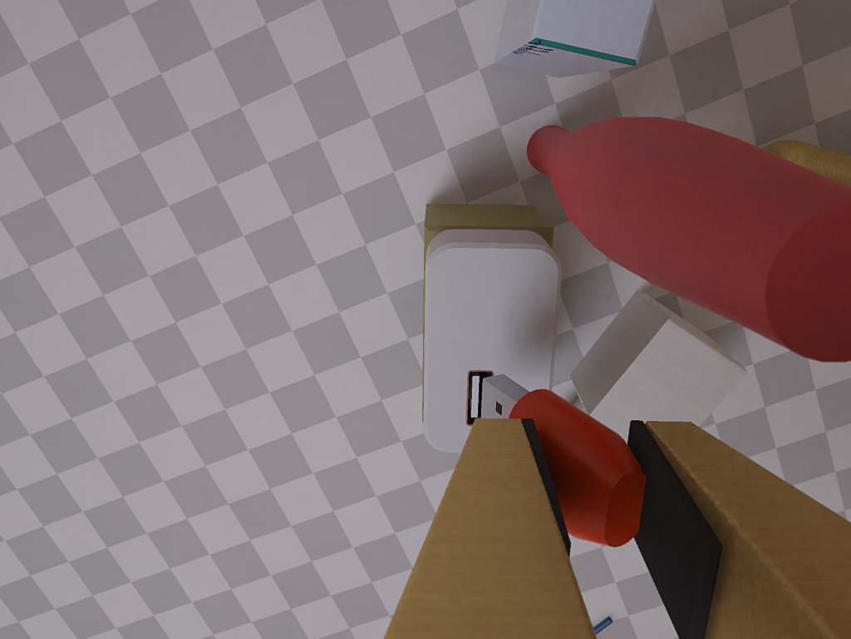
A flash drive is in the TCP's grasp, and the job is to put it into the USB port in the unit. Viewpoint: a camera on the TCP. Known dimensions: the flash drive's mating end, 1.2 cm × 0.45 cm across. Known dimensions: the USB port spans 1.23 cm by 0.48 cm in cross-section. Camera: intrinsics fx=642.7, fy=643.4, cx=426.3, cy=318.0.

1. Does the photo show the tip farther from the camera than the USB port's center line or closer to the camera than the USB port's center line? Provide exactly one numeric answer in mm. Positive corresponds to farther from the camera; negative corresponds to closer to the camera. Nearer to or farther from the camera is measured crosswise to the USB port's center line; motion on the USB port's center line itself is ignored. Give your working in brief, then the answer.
Tip at [491, 405], USB port at [479, 398]
Gap along the axis ≈ 17.2 mm
Pushed straight in, it lands at [484, 367]
Its miss has a component of 29.7 px closer to the camera
Scale that way ≈ 4.4 px/mm
Offset = 29.7 / 4.4 = 6.7 mm
Final answer: -6.7

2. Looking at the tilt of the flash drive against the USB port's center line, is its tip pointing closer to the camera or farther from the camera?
closer

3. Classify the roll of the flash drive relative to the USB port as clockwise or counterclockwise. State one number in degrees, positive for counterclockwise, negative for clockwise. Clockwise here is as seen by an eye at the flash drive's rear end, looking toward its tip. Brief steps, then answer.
Across its tip, its midline runs from [489, 435] to [492, 375]
Matched to the USB port, that would run from [489, 435] to [492, 375]
So it's rolled about 0°
Final answer: 0

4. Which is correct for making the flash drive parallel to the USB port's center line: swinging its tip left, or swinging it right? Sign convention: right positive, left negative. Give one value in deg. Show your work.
Tip at [491, 405]
30 mm back along its center line: [606, 494]
If it were straight, that would be at [509, 505]
The difference has a component of 100.1 px right
At about 7.25 px/mm, that's 100.1 / 7.25 = 13.8 mm
Its rear end leans asin(13.8 / 30) = 27° that way, so its tip points left
Final answer: +27
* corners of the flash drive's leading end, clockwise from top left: [482, 377], [503, 373], [499, 432], [479, 437]
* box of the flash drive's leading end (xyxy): [479, 373, 503, 437]
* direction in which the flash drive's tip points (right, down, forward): [-0.46, -0.30, 0.84]
